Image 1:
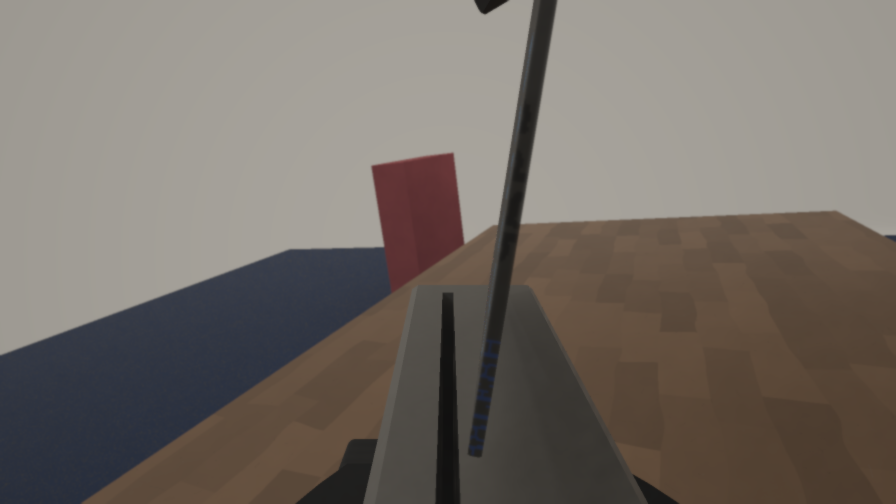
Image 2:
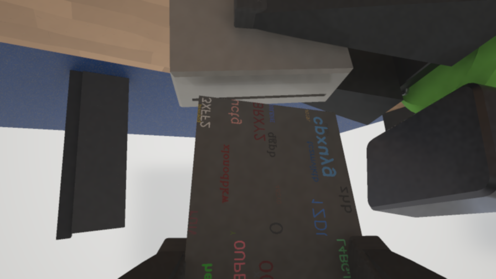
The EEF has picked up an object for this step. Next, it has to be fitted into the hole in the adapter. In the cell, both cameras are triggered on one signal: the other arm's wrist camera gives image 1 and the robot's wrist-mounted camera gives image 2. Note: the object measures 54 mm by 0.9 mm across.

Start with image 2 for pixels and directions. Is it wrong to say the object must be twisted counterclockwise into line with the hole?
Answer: No
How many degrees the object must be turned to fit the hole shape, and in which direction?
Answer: 7° counterclockwise
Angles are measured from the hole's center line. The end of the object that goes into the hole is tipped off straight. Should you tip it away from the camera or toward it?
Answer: toward
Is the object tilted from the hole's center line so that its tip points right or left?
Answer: right
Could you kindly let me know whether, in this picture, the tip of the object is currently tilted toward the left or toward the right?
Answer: The tip is tilted toward the right.
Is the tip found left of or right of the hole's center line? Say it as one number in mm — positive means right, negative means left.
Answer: 3
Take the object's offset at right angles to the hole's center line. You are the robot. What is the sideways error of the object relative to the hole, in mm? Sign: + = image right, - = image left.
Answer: +3 mm
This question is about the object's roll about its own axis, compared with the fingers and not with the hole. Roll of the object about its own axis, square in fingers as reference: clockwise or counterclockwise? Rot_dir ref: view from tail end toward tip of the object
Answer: clockwise
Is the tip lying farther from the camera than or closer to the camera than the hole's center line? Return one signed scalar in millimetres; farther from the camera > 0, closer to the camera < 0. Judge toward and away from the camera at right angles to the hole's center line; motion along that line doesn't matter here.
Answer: -4
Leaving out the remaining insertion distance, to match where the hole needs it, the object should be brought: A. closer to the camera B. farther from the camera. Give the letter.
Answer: B
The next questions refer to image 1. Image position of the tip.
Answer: (486,329)
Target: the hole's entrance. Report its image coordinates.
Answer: (447,365)
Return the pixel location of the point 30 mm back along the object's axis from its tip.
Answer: (527,72)
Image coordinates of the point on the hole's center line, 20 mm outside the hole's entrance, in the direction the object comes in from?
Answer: (447,211)
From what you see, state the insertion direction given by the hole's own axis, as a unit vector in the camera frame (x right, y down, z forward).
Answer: [0.00, 0.97, 0.25]
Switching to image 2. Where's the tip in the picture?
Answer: (270,104)
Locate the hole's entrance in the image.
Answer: (261,97)
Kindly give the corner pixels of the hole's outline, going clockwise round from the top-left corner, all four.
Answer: (192,98), (325,93), (323,96), (193,101)
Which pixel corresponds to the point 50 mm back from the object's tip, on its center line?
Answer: (281,246)
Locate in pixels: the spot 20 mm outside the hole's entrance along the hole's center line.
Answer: (268,143)
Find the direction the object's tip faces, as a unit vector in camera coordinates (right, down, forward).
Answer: [-0.02, -0.88, 0.47]
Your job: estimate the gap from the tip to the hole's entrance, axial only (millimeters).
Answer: 6 mm
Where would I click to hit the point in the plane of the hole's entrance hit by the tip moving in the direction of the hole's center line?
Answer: (268,91)
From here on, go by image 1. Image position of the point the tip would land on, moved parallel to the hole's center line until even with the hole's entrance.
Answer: (485,373)
